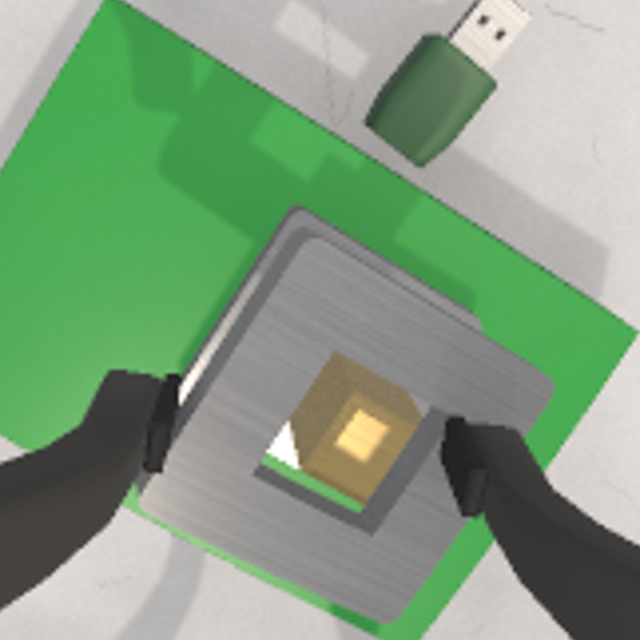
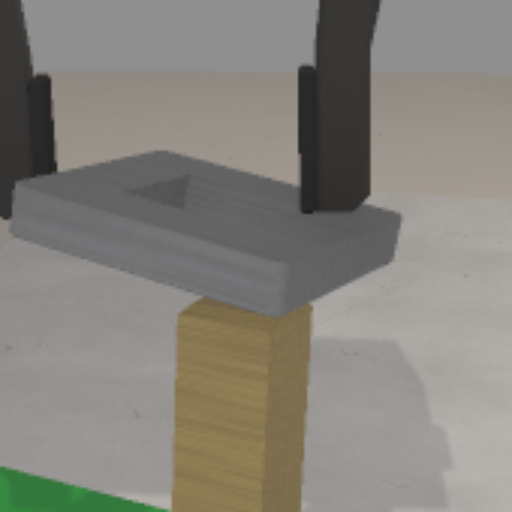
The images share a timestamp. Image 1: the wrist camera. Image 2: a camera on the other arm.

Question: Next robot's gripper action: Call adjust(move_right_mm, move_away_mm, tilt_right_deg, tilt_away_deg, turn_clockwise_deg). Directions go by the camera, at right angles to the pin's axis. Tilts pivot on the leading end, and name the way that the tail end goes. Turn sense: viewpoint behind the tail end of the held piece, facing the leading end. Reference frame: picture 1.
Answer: adjust(1.7, 6.8, -6, -4, 0)

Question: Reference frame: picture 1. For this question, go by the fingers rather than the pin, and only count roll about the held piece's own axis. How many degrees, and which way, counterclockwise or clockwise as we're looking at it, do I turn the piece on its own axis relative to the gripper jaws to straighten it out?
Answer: 23.8 degrees counterclockwise

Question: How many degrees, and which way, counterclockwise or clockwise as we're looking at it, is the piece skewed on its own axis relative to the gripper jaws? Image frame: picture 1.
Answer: 23.8 degrees clockwise
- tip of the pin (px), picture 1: (369, 458)
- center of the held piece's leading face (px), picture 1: (340, 426)
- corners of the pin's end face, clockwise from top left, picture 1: (358, 409), (421, 445), (379, 505), (316, 471)
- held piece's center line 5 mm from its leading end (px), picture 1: (352, 444)
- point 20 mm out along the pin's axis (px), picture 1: (398, 534)
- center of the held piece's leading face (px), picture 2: (208, 248)
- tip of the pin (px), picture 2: (246, 299)
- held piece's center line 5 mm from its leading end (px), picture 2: (215, 206)
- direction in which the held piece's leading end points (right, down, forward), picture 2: [-0.15, 0.93, 0.34]
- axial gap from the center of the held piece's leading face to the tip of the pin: 0.004 m
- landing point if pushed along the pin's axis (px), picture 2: (207, 284)
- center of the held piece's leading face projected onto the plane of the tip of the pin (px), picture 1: (336, 413)

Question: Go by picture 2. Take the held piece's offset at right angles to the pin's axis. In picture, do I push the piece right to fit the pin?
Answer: Yes
